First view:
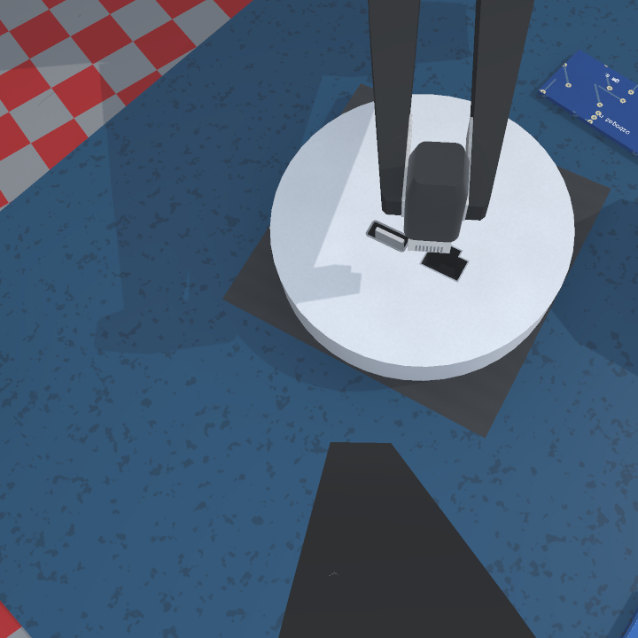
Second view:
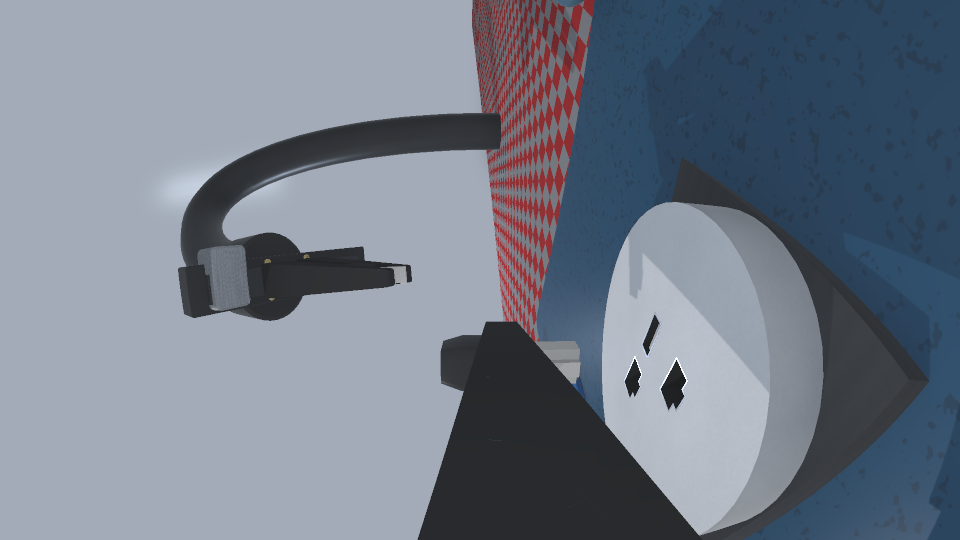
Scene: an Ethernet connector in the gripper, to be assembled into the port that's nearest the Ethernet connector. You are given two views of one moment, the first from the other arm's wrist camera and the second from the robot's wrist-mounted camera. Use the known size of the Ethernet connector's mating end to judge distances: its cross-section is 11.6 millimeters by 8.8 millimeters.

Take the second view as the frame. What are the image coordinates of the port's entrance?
(632,378)
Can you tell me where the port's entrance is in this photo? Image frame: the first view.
(444,262)
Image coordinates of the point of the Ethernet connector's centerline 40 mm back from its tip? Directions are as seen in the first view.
(439,166)
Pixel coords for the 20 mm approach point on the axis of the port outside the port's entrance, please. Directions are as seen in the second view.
(573,381)
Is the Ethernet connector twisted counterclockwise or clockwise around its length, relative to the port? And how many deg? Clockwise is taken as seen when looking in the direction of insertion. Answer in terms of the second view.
Counterclockwise, 23.3°
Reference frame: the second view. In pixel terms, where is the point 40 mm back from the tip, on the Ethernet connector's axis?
(446,361)
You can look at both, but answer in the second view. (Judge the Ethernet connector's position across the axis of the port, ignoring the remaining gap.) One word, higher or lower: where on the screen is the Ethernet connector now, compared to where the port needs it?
higher
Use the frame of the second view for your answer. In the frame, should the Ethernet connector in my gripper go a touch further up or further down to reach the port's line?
down
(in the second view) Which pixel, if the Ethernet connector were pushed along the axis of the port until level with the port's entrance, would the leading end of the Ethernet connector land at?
(632,359)
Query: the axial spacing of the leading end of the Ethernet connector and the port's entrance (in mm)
19.2 mm
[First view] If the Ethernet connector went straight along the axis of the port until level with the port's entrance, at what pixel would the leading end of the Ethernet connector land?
(425,268)
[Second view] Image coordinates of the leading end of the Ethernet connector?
(576,362)
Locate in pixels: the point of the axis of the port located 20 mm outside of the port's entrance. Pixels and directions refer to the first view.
(449,233)
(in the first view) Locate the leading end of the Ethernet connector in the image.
(429,241)
